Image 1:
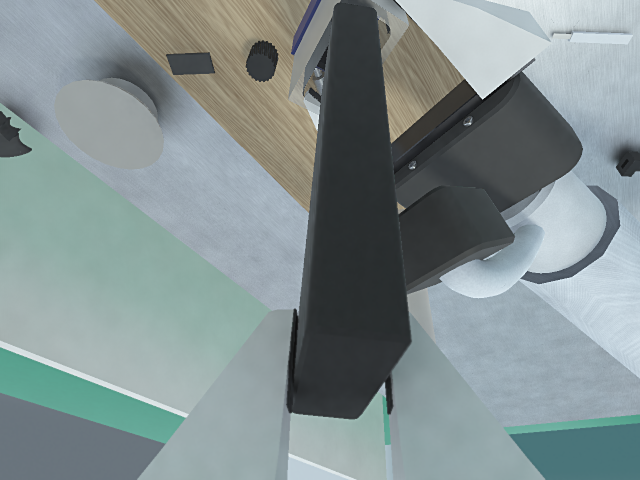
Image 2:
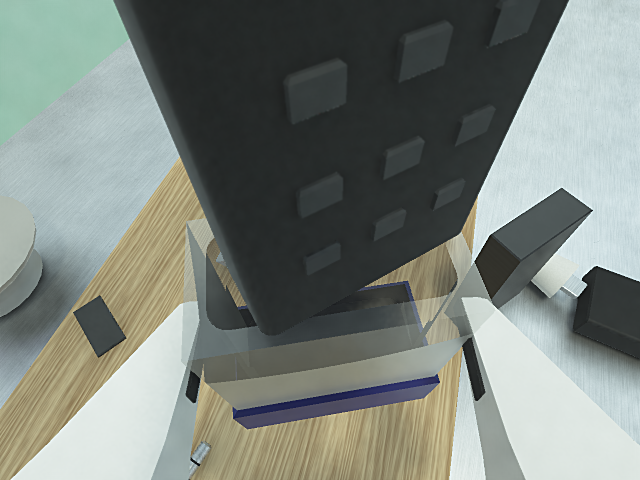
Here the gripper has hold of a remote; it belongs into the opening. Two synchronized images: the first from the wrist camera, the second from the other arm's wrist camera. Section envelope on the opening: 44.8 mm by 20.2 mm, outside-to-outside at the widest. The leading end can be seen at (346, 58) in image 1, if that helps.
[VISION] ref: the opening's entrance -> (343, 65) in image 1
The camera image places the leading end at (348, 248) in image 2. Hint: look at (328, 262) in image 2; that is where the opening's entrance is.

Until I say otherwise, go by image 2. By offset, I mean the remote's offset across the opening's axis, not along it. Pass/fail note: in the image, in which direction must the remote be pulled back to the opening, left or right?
Left

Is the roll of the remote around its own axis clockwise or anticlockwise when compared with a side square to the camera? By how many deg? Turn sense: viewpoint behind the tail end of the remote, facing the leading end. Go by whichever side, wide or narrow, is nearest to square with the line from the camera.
Anticlockwise, 36 degrees

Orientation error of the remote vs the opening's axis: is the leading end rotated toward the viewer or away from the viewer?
Toward

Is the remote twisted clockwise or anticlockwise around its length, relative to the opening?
Anticlockwise

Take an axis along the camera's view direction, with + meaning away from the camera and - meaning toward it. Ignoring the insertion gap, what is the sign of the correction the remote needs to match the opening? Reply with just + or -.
-

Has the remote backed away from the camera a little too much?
Yes

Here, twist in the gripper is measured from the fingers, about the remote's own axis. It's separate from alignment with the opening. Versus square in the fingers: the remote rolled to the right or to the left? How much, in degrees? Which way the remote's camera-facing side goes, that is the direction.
Left, 10 degrees
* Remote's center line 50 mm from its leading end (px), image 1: (345, 126)
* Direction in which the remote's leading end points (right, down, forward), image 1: [0.06, -0.76, 0.65]
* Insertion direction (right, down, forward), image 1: [0.02, -0.77, 0.64]
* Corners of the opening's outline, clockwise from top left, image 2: (206, 234), (429, 203), (464, 293), (206, 333)
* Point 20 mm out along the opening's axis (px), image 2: (328, 192)
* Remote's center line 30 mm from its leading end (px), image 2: (357, 108)
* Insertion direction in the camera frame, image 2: [0.02, 0.54, 0.84]
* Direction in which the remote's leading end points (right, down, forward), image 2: [0.02, 0.57, 0.82]
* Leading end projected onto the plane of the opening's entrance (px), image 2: (348, 254)
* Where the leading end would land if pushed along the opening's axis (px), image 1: (346, 56)

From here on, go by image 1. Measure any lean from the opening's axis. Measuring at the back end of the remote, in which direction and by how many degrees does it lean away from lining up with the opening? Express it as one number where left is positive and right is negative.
+2°
